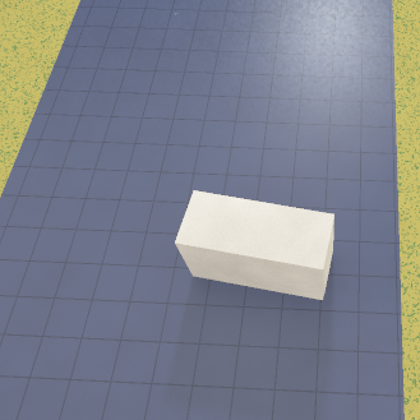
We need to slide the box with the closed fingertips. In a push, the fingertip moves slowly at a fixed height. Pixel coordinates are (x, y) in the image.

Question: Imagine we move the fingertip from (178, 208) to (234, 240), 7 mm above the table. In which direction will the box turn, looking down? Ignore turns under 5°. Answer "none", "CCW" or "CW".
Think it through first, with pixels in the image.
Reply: In the image, it goes mostly right.
The center of mass is at (260, 246). Projected to the push's height, it's at (262, 257).
The push's line passes through the center of mass.
Pushing right, through the center of mass, slides it with almost no turn.
Answer: none
